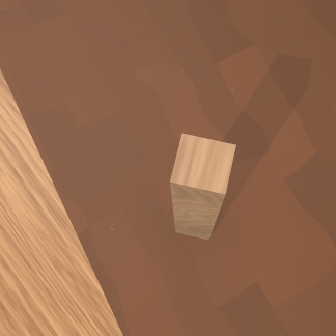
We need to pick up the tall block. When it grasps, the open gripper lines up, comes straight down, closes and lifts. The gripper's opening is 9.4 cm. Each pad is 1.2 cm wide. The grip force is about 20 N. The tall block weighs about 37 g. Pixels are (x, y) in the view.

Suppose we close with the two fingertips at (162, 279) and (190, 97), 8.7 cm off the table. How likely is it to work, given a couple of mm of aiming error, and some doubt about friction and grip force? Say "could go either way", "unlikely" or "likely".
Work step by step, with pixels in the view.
Way in: clear.
The fingers overlap it by 3.9 cm from their tips.
Width at the pads: 2.1 cm
Once gripped, the pads press on it head-on.
Weight: about 37 g
Center of mass: (198, 199), 1.0 cm horizontally from the middle of where it's gripped
The pads can hold that.
Answer: likely
